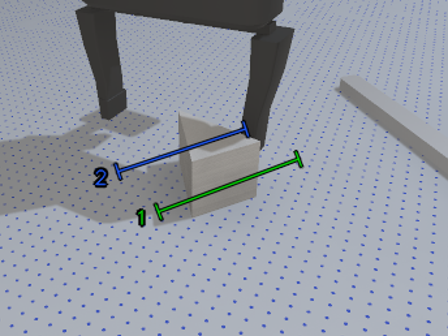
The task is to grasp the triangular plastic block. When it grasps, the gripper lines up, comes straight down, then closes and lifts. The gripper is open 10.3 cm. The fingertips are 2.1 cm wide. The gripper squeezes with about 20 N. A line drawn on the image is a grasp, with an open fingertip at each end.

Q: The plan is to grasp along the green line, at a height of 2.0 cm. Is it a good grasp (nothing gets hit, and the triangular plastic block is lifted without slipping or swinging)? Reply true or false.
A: true
